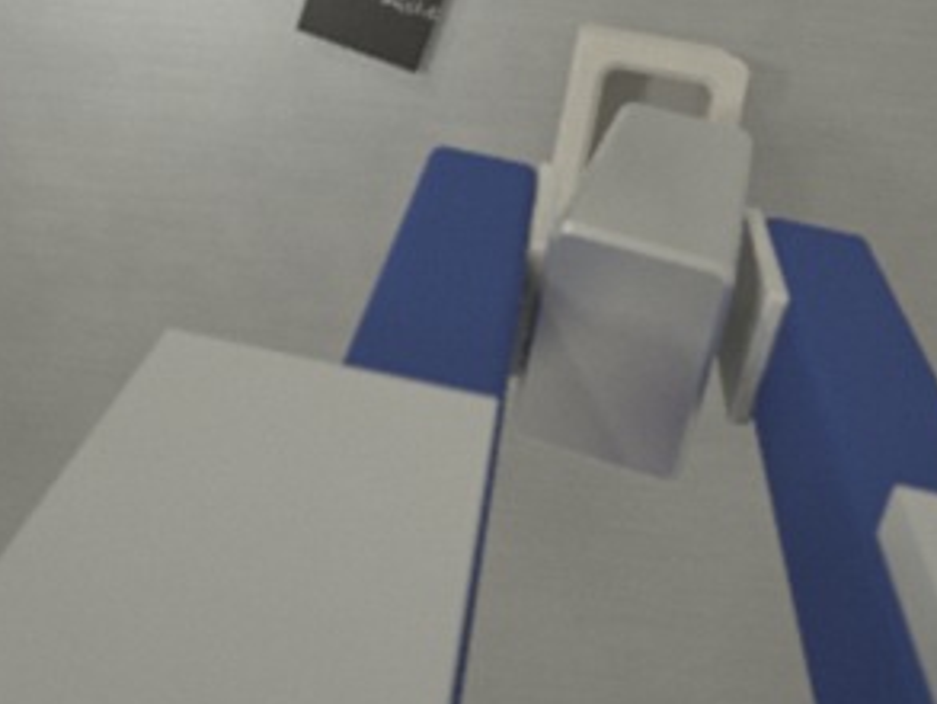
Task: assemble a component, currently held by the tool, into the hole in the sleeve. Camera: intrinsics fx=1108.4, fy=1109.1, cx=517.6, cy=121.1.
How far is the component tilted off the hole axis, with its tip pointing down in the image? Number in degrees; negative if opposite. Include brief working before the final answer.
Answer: Tip at (667, 198)
30 mm back along its center line: (638, 289)
If it were straight, that would be at (694, 260)
The difference has a component of 31.4 px down in the image
At about 8.9 px/mm, that's 31.4 / 8.9 = 3.5 mm
Its rear end leans asin(3.5 / 30) = 7° that way, so its tip points up in the image
Final answer: -7

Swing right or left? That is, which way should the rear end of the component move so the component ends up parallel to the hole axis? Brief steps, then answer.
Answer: Tip at (667, 198)
30 mm back along its center line: (638, 289)
If it were straight, that would be at (694, 260)
The difference has a component of 54.9 px left
At about 9.24 px/mm, that's 54.9 / 9.24 = 5.9 mm
Its rear end leans asin(5.9 / 30) = 11° that way, so its tip points right
Final answer: right
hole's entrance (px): (646, 150)
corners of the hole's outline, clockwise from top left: (606, 66), (717, 87), (685, 232), (577, 211)
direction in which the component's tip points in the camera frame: [0.23, -0.27, 0.94]
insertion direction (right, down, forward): [0.04, -0.15, 0.99]
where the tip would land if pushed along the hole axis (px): (646, 149)
